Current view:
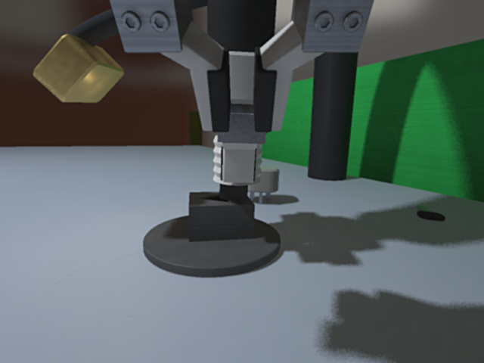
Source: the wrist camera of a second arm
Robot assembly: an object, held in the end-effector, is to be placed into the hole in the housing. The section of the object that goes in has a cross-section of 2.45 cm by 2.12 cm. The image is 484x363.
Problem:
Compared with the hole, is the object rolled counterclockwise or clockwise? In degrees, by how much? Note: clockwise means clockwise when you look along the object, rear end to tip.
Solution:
clockwise, 2 deg
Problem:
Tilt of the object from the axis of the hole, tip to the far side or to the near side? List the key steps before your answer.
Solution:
If it were straight, the object would be seen about 75° from end-on
It's seen about 70° from end-on
Its rear end leans 75 - 70 = 5° to the near side, so its tip points to the far side
Final answer: far side
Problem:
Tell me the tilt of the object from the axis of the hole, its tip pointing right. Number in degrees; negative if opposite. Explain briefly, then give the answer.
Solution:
Tip at (236, 198)
10 mm back along its center line: (236, 187)
If it were straight, that would be at (236, 186)
The difference has a component of 0.1 px right
At about 1.23 px/mm, that's 0.1 / 1.23 = 0.1 mm
Its rear end leans asin(0.1 / 10) = 1° that way, so its tip points left
Final answer: -1
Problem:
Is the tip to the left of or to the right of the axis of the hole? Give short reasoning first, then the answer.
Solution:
Tip at (236, 198), hole at (219, 197)
Gap along the axis ≈ 1.7 mm
Pushed straight in, it lands at (236, 200)
Its miss has a component of 17.0 px right
Scale that way ≈ 1.19 px/mm
Offset = 17.0 / 1.19 = 14.3 mm
Final answer: right
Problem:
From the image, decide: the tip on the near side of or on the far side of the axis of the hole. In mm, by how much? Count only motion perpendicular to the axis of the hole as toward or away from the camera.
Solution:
Can't tell exactly from this view: probably between 13.0 mm to the near side and 1.0 mm to the far side. A closer look or another angle would help.
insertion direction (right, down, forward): [-0.02, 0.98, 0.19]
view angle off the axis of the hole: 75 deg
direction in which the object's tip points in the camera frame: [-0.04, 0.96, 0.28]
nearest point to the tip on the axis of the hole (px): (219, 195)
